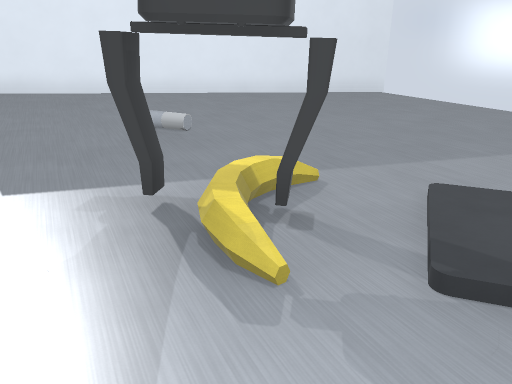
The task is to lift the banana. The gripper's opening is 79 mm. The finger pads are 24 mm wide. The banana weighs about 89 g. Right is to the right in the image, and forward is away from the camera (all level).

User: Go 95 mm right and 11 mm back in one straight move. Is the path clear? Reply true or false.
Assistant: false
